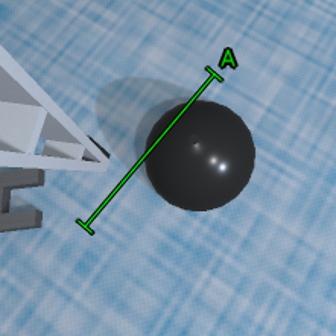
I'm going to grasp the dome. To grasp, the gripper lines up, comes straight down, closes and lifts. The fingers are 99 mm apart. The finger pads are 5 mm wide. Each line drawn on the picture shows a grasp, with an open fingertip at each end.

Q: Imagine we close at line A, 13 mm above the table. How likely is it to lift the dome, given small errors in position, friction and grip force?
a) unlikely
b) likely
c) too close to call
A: a
